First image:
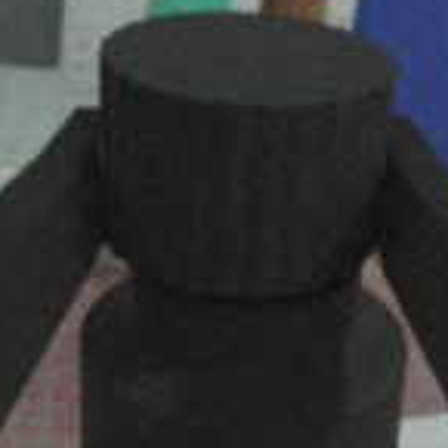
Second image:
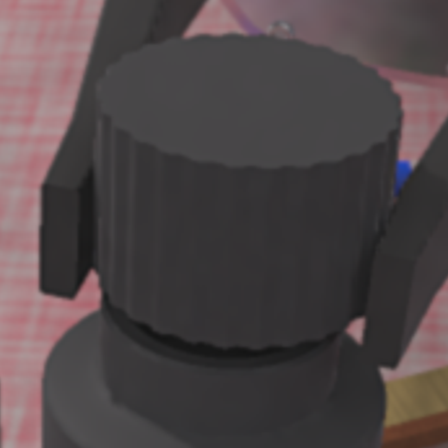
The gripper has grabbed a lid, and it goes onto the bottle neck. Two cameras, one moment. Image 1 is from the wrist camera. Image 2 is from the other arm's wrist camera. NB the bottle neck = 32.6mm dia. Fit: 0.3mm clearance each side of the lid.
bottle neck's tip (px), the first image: (247, 248)
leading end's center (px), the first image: (237, 225)
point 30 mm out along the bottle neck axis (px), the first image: (256, 44)
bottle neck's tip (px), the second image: (222, 301)
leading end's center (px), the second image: (239, 269)
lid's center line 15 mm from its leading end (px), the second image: (245, 168)
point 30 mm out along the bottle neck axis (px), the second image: (238, 99)
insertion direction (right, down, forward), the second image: [-0.09, 0.80, 0.60]
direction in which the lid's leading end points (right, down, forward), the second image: [-0.07, 0.81, 0.58]
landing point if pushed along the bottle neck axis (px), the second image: (236, 296)
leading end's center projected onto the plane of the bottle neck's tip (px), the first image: (236, 253)
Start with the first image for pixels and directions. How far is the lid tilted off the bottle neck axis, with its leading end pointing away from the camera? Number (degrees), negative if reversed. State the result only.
+1
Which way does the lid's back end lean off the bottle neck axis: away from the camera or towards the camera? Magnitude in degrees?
1° towards
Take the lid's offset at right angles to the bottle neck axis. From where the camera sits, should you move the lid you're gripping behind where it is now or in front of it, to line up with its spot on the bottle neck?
Behind
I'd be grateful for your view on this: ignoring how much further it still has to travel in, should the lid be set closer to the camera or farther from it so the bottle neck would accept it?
farther
